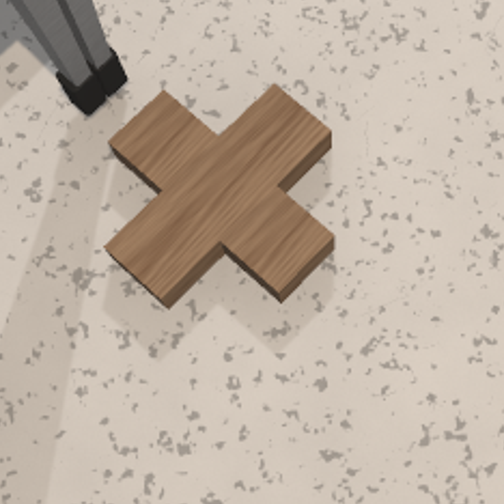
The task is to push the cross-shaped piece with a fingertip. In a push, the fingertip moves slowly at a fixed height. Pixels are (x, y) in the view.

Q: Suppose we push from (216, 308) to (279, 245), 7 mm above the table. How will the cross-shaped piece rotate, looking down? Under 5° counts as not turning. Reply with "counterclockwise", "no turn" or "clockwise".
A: counterclockwise
